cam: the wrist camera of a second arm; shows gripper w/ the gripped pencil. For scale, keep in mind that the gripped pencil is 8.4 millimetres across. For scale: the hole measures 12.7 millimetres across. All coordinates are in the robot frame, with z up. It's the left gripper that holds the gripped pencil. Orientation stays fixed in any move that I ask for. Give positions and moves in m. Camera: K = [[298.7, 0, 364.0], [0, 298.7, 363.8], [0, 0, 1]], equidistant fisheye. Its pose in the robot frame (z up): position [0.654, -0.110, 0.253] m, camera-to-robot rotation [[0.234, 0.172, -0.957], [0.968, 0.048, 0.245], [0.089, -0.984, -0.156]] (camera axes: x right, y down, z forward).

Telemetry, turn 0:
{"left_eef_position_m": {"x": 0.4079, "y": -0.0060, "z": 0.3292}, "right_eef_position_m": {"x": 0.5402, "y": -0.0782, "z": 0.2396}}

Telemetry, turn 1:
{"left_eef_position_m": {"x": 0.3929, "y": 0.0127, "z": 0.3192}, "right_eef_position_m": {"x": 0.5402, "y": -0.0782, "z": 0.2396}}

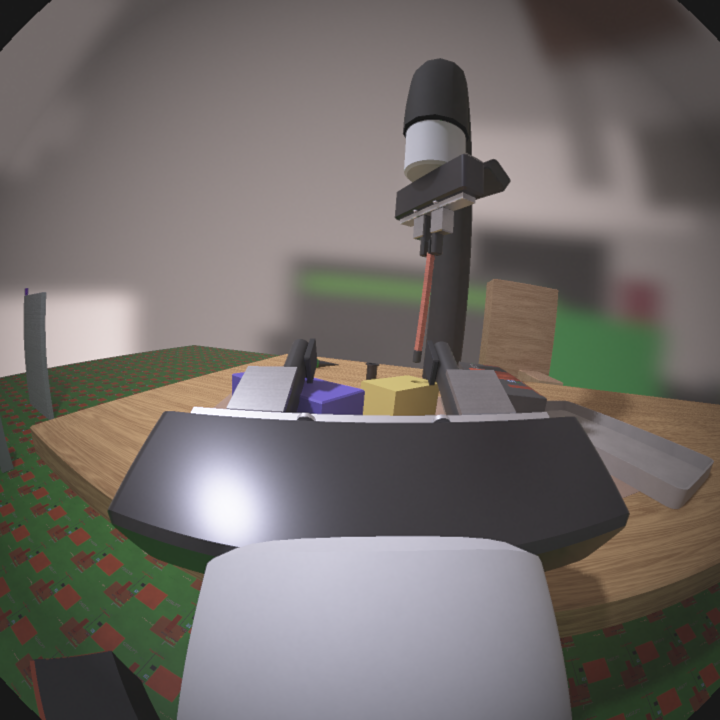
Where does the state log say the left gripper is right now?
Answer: {"x": 0.3929, "y": 0.0127, "z": 0.3192}
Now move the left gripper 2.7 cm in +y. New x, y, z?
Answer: {"x": 0.3929, "y": 0.0397, "z": 0.3192}
